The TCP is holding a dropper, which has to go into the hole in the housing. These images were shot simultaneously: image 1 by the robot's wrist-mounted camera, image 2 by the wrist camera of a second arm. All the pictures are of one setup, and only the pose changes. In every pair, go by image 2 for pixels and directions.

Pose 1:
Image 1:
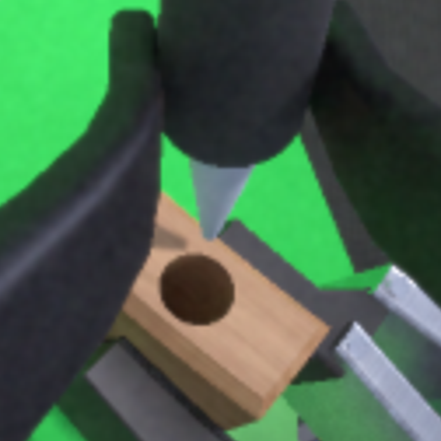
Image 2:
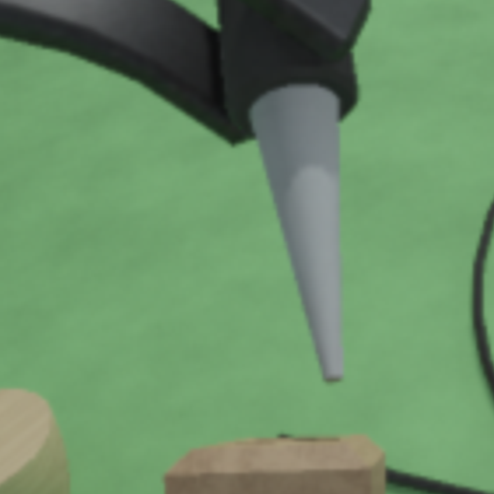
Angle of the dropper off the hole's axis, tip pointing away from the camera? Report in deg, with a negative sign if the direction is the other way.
-17.0

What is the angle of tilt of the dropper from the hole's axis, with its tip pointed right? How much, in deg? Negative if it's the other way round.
6.2

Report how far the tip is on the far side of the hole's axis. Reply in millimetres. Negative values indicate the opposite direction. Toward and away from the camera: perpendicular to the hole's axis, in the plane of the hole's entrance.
4.4

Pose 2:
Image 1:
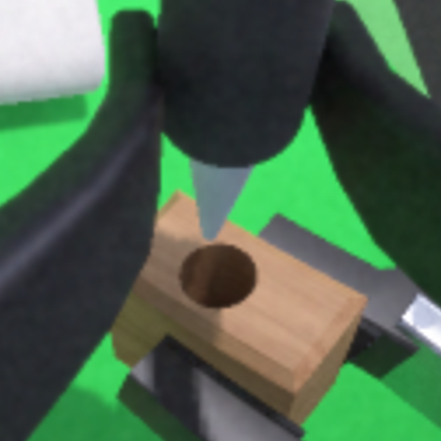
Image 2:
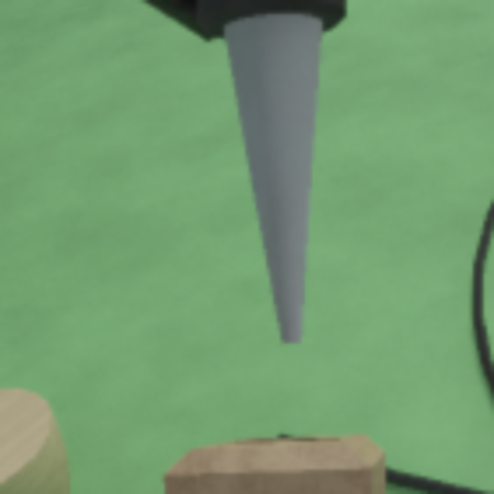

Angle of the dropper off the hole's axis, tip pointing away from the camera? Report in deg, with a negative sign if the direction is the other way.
4.7

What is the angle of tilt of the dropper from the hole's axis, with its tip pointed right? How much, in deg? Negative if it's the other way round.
2.5

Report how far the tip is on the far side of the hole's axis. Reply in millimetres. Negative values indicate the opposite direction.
2.3
